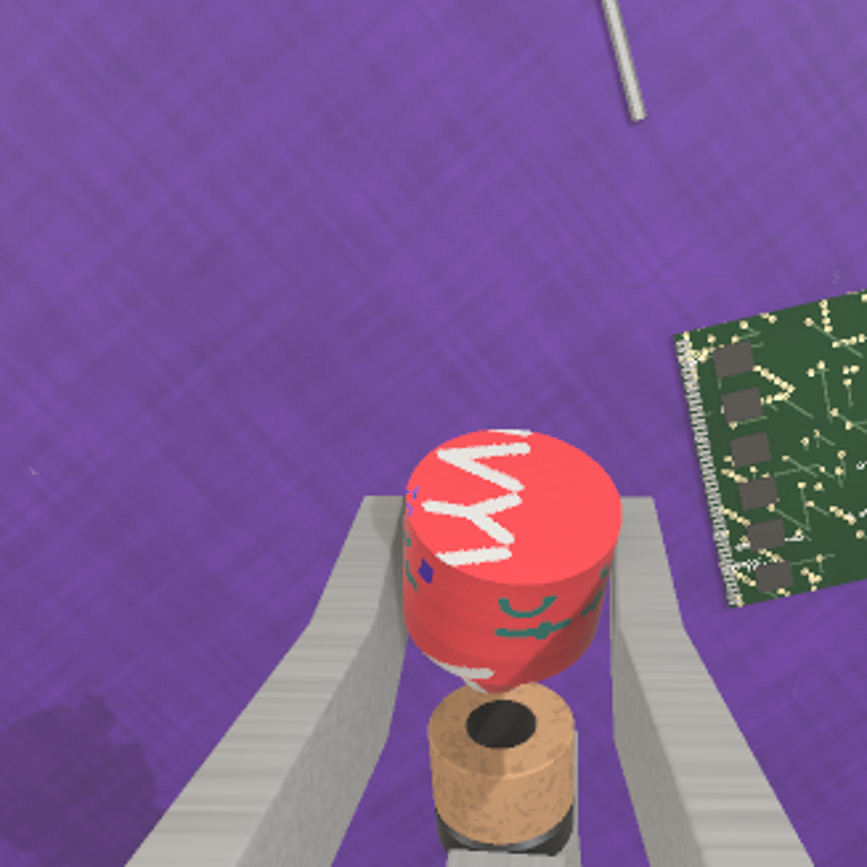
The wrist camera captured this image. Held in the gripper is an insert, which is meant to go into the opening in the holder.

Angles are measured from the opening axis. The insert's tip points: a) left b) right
a
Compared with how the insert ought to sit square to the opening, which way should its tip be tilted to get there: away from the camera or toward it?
Toward it
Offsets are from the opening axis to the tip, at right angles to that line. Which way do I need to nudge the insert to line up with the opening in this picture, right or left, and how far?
Right, 0.9 mm
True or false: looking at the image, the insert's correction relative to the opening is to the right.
True
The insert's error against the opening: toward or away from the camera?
Toward
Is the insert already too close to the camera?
Yes
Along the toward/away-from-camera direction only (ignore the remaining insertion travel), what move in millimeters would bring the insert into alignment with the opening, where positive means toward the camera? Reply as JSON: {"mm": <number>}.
{"mm": -7.8}
